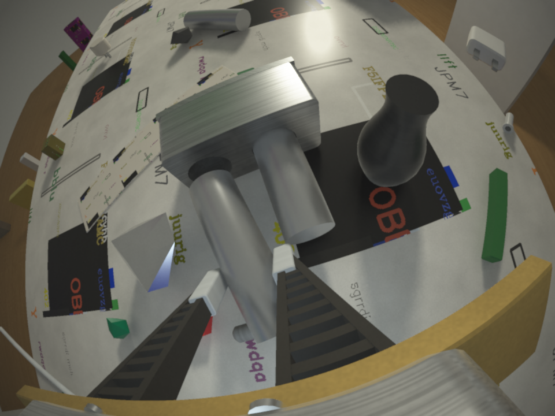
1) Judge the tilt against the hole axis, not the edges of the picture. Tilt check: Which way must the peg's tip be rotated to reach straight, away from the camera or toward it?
The tip must be rotated 3° toward the camera.

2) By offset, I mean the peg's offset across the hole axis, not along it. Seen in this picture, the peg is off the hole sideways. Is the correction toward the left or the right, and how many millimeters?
Toward the right, 1.5 mm

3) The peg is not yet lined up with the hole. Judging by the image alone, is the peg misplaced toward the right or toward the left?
Toward the left

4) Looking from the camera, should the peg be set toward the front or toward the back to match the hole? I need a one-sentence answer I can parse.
It should be set toward the back.

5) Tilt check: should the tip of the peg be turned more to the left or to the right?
right
